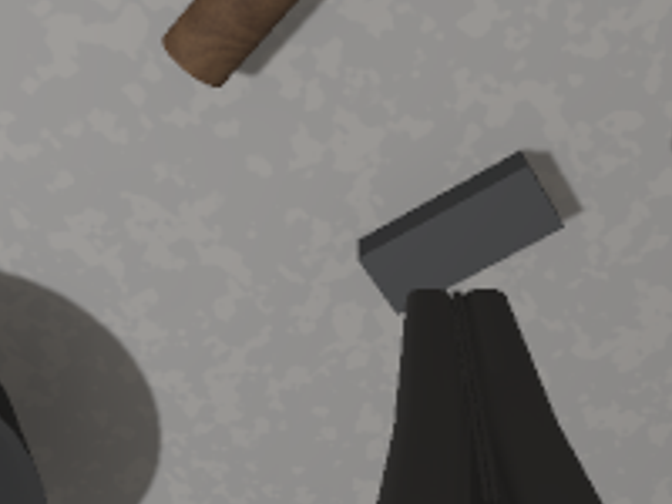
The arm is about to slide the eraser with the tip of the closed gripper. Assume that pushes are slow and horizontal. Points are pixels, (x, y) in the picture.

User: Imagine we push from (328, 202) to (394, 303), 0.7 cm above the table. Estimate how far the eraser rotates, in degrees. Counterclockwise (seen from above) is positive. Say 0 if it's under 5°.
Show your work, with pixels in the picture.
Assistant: In the picture, it goes mostly down.
The center of mass is at (458, 233).
The push's line passes left of the center of mass.
Pushing down, left of the center of mass, turns it counterclockwise.
Answer: 42
